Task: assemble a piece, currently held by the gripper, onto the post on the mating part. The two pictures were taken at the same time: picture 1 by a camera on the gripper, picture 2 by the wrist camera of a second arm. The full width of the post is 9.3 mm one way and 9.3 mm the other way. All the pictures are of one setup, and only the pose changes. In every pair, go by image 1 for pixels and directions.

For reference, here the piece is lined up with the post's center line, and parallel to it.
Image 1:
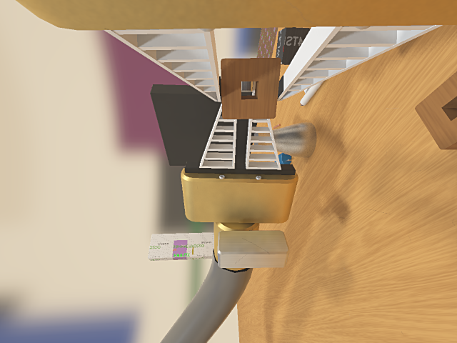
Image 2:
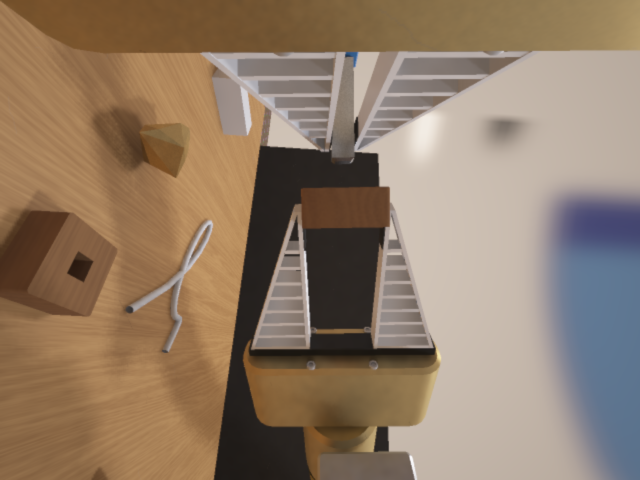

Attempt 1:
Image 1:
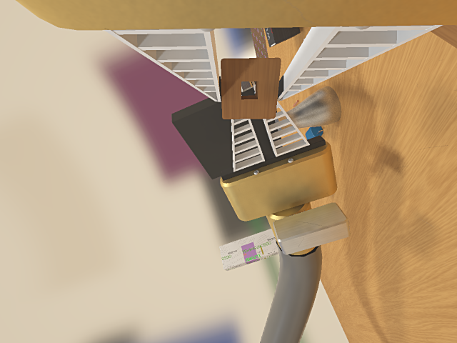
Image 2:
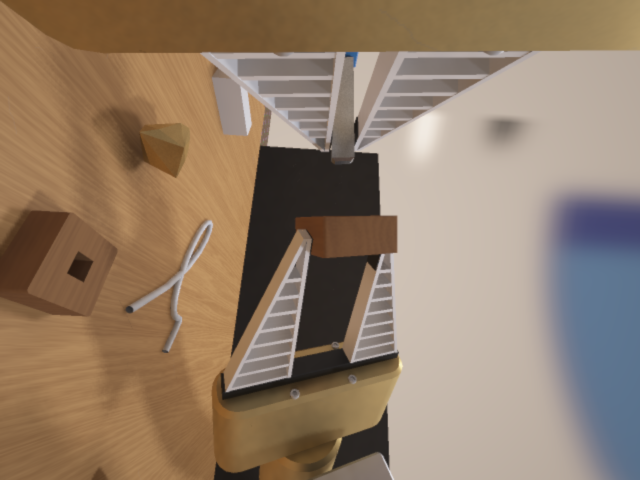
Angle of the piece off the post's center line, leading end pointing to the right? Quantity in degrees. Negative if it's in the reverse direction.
0

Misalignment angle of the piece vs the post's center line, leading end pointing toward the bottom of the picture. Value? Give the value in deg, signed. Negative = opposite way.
0

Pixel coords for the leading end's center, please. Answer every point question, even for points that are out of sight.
(247, 87)

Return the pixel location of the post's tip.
(245, 84)

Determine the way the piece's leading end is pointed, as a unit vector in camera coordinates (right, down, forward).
[0.00, -0.48, 0.88]

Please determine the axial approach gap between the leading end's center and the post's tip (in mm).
23.4

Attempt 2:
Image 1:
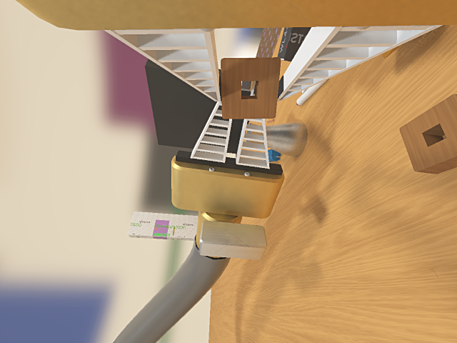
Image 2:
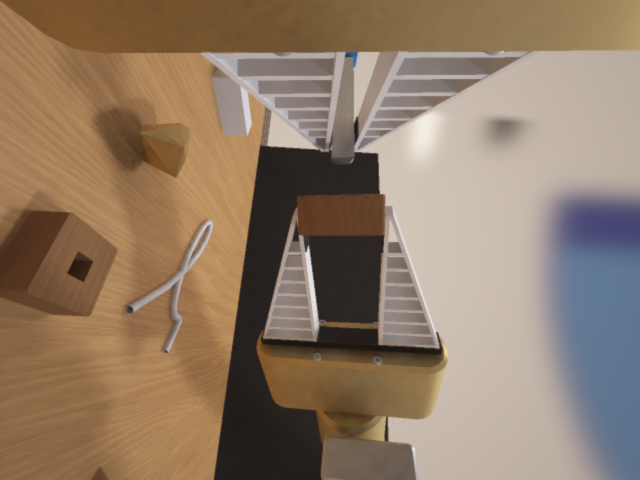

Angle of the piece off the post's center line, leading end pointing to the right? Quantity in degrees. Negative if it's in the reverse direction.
0

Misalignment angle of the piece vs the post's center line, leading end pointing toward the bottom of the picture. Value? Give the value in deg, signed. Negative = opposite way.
5

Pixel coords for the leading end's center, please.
(247, 87)

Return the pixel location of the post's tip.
(246, 84)

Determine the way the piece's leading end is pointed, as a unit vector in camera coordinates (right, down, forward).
[0.00, -0.46, 0.89]

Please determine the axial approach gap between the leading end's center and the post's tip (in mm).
13.9

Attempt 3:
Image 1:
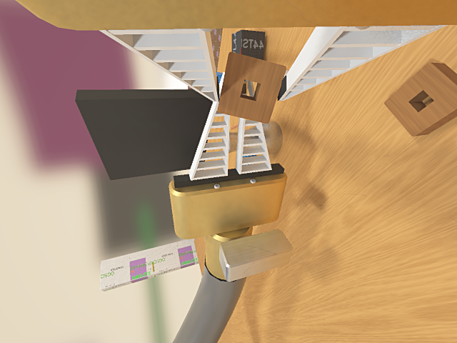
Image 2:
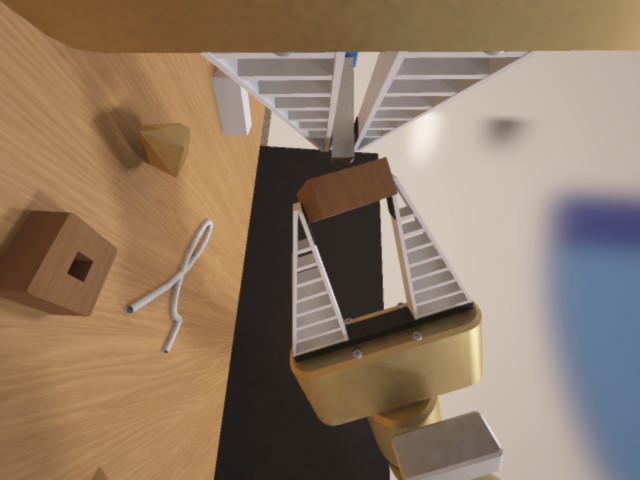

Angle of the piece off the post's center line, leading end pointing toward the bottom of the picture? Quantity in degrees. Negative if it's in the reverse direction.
-5

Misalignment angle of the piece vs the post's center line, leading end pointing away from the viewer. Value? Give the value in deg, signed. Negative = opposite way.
16

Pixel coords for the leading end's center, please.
(248, 87)

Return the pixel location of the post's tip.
(241, 88)

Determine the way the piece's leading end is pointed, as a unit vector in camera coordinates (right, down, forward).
[0.00, -0.48, 0.88]

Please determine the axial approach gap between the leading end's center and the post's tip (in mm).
6.0

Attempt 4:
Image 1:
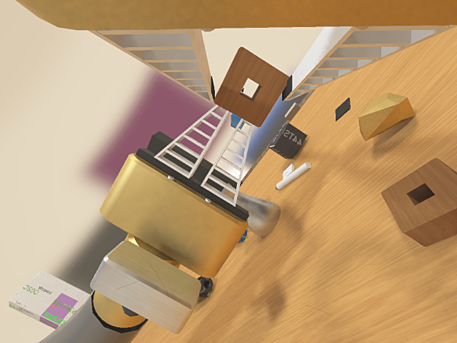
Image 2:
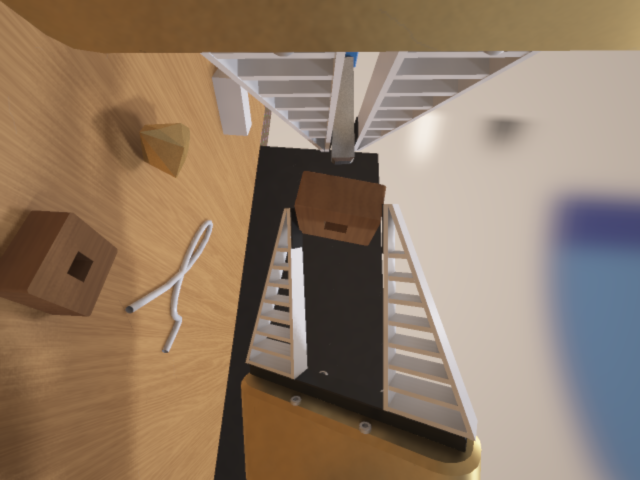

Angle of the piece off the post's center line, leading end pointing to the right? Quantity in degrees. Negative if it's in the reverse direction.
-6

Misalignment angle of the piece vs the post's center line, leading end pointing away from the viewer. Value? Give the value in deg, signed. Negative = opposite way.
24

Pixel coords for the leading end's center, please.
(248, 87)

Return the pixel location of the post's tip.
(243, 99)

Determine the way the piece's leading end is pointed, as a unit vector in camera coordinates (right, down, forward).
[0.00, -0.48, 0.88]

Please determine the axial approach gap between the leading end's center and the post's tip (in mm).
14.2
